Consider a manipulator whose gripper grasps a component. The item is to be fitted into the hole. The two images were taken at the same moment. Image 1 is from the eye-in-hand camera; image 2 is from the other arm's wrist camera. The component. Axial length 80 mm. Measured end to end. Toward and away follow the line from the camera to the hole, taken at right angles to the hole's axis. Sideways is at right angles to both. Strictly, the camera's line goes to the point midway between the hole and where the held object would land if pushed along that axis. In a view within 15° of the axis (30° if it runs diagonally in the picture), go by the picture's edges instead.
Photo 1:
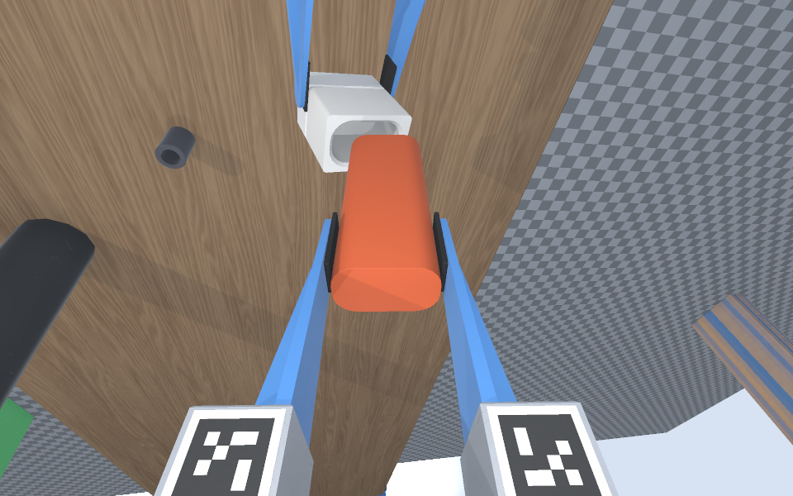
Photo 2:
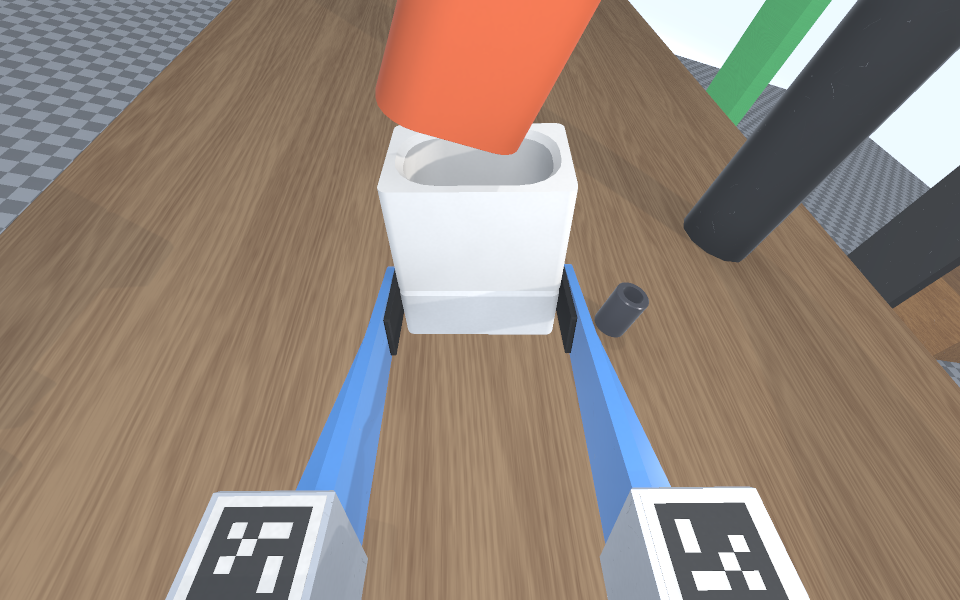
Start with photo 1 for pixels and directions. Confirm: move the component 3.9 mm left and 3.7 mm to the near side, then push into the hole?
Not yet. Tilt the component's tail end 17° right and 18° to the far side, pivoting on its tip. Roll it 11° clockwise, as seen from its tail end. Then make that move, and push it straight in.
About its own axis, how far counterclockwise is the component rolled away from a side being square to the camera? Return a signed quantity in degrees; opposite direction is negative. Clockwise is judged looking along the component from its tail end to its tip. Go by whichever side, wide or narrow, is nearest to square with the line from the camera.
0
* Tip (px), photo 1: [385, 153]
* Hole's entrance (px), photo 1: [367, 144]
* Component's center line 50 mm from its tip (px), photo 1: [385, 223]
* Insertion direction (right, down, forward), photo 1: [-0.41, -0.68, 0.61]
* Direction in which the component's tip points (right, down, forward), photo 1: [-0.02, -0.66, 0.75]
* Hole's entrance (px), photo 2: [477, 154]
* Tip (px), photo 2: [450, 116]
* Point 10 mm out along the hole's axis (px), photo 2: [477, 108]
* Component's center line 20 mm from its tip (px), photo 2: [492, 12]
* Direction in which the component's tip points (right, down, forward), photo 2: [-0.39, 0.58, 0.71]
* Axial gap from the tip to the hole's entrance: 8.4 mm
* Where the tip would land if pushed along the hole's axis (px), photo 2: [453, 154]
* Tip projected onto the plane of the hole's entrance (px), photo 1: [378, 144]
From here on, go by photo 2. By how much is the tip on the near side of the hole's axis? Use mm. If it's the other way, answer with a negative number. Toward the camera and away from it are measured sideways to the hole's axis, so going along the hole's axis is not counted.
-0.5
